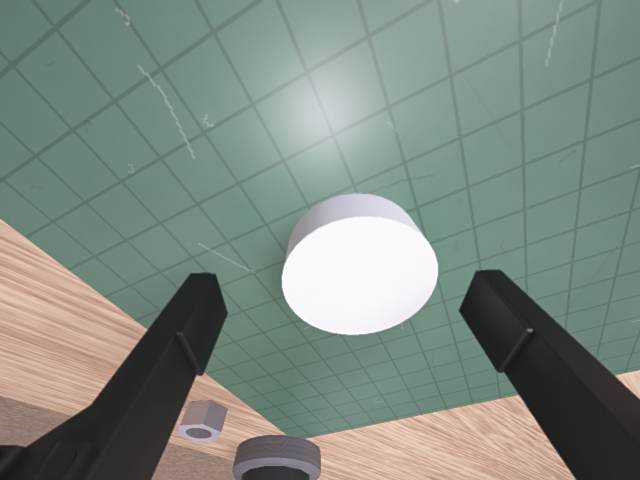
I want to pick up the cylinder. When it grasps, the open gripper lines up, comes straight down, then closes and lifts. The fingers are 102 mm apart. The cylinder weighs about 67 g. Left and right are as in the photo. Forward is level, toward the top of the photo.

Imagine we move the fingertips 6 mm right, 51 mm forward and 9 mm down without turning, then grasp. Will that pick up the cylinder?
No

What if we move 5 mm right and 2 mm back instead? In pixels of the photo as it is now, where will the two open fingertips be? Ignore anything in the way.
[234, 296] and [475, 293]
